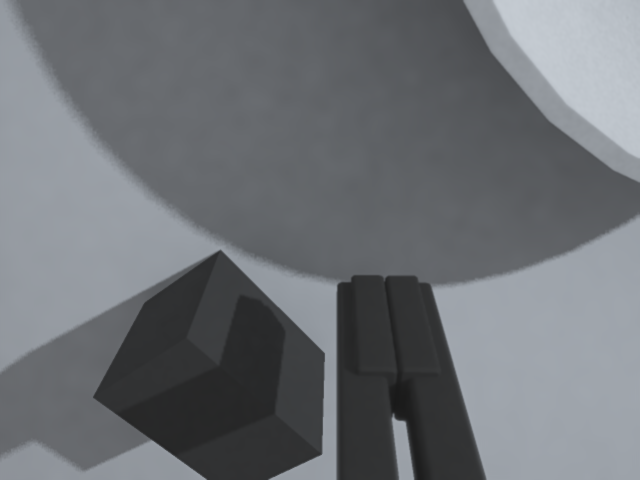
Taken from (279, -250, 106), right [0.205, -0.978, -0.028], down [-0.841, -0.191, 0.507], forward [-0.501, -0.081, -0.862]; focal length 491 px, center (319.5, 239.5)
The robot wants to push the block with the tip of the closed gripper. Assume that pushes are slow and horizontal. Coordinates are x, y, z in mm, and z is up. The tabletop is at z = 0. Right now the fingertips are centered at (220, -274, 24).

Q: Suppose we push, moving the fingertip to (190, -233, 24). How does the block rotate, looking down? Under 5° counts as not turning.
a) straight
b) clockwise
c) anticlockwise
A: c

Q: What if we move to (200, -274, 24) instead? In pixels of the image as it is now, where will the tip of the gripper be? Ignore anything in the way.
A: (359, 366)

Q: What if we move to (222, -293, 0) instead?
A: (453, 248)
